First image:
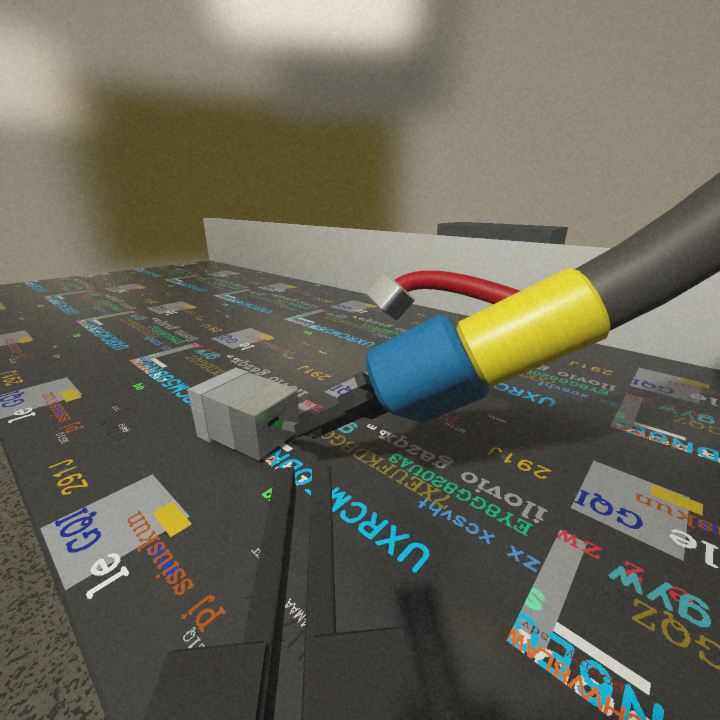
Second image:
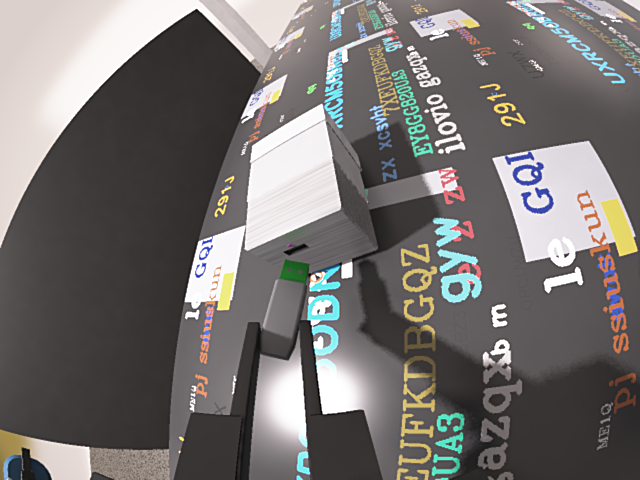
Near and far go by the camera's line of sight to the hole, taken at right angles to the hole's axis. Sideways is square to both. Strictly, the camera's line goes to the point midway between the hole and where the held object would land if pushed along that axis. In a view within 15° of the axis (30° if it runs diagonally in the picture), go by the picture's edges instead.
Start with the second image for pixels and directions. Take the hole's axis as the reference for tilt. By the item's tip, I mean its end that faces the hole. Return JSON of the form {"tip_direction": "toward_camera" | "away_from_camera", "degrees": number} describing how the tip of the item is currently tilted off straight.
{"tip_direction": "away_from_camera", "degrees": 8}
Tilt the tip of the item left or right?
Left
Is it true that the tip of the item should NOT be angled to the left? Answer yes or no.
no
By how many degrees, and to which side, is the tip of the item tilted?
15° to the right
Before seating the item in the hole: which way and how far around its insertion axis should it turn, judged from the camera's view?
counterclockwise 34°
